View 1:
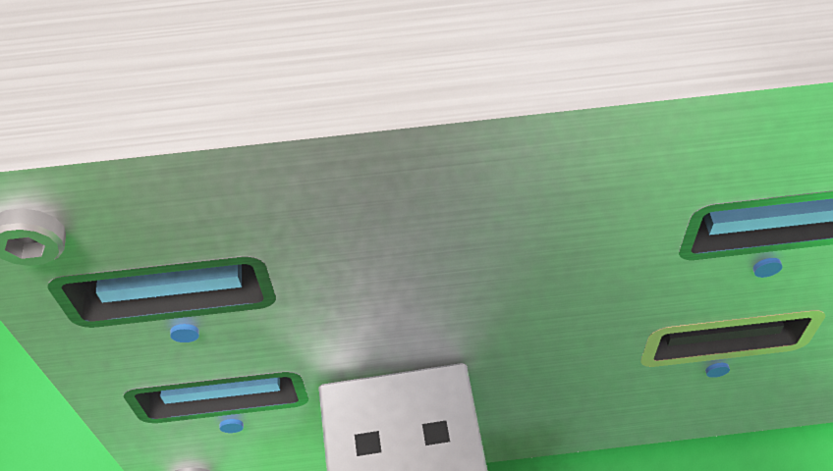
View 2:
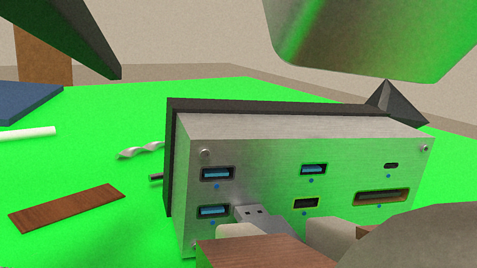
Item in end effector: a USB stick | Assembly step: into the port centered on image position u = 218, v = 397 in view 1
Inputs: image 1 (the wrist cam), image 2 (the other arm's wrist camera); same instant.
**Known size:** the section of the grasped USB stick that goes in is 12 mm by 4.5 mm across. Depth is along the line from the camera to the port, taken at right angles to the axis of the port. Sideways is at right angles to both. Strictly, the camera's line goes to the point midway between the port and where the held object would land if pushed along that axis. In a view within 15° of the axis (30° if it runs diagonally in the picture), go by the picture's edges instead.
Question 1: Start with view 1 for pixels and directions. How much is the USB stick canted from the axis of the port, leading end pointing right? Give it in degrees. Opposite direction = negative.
-2
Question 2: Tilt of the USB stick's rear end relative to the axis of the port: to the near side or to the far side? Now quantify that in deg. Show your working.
If it were straight, the USB stick would be seen about 64° from end-on
It's seen about 64° from end-on
Its rear end leans 64 - 64 = 0°
Answer: 0 deg
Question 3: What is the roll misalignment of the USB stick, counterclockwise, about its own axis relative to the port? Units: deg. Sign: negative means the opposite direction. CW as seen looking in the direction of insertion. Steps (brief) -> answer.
Across its leading end, its midline runs from (321, 395) to (466, 373)
Matched to the port, that would run from (321, 395) to (466, 373)
So it's rolled about 0°
Answer: 0
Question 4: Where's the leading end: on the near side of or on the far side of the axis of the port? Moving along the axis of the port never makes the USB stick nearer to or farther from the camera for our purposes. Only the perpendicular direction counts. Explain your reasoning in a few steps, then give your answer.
View 1: leading end at (394, 384), port at (218, 397)
View 2: leading end at (247, 209), port at (213, 211)
Let g be the gap along the axis, d the offset away from view 1's camera, and s the offset to the right in view 1
s ≈ 14.3 mm
In view 1 it looks -0.8 mm out along the axis: 0.9 g + 0.43 d - 0.04 s = -0.8
In view 2 it looks 12.8 mm across the axis (right is positive): -0.53 d + 0.85 s = 12.8
Solving: g = 0.3 mm, d = -1.2 mm
Answer: Near side
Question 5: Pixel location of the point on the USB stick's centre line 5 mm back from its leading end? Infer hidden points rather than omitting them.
(402, 441)
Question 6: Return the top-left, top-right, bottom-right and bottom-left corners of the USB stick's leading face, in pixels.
(317, 383), (466, 360), (466, 385), (324, 407)
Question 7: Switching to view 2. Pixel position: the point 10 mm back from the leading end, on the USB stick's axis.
(257, 223)
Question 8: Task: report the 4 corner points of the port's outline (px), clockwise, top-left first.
(198, 206), (229, 204), (228, 215), (197, 217)
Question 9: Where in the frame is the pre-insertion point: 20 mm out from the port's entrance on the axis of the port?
(228, 243)
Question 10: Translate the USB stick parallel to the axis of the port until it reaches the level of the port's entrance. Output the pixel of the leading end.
(247, 209)
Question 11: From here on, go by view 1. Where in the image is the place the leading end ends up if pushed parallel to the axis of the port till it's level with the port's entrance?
(393, 380)
